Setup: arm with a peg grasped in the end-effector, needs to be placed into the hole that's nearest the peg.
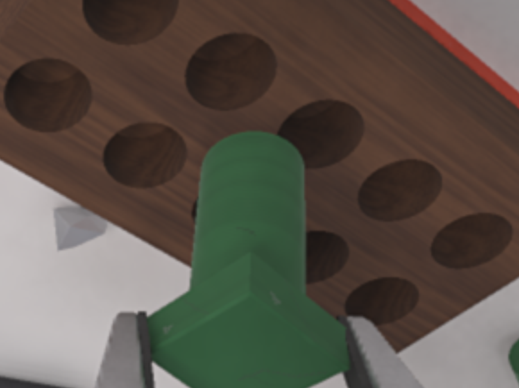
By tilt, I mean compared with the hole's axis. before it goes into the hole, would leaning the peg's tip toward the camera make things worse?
no
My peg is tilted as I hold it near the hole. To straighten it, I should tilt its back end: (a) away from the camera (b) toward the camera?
a
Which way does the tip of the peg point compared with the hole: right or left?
Right
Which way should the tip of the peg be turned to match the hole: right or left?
Left
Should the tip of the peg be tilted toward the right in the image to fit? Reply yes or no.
no
